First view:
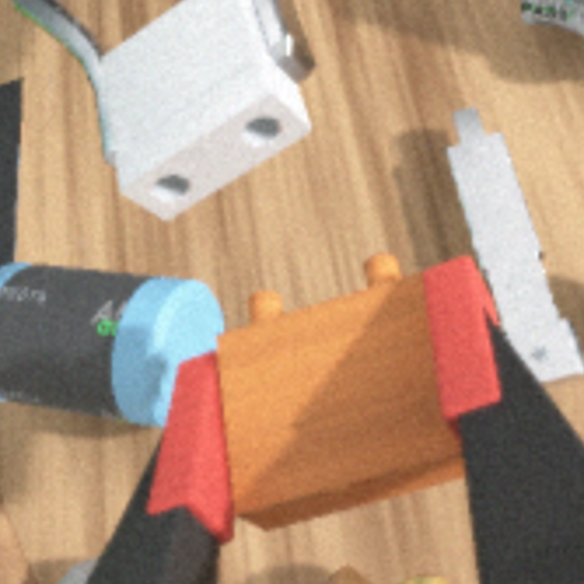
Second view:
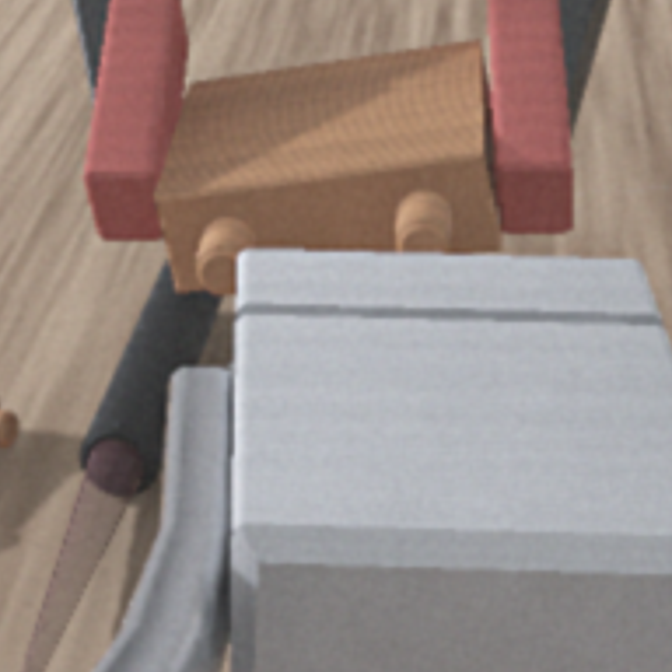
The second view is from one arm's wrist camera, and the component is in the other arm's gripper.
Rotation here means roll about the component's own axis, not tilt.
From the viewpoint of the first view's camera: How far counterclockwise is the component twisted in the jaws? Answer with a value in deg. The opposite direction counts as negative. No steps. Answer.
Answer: -7

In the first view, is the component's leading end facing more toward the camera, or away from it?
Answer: away
